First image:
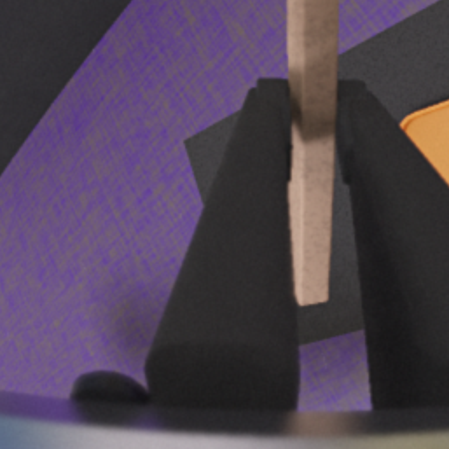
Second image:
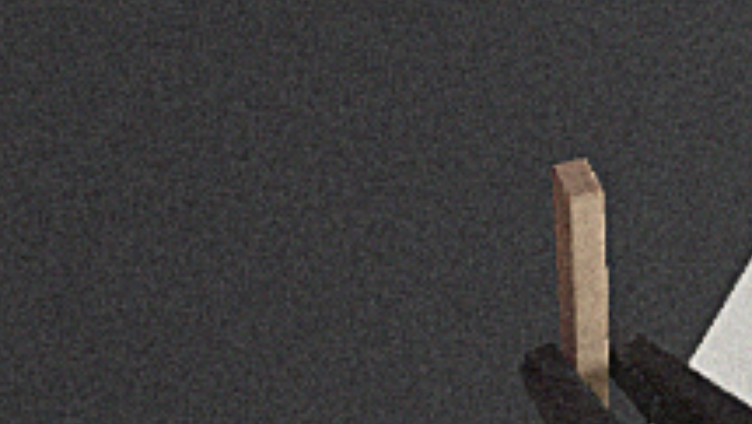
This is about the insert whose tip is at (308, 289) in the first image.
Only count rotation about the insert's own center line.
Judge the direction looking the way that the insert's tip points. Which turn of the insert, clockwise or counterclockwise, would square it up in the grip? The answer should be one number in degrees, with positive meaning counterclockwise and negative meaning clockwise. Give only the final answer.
-12
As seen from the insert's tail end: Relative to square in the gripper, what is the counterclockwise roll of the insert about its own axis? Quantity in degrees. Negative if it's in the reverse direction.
12
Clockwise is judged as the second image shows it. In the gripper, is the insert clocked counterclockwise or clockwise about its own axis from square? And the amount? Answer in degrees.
12 degrees clockwise
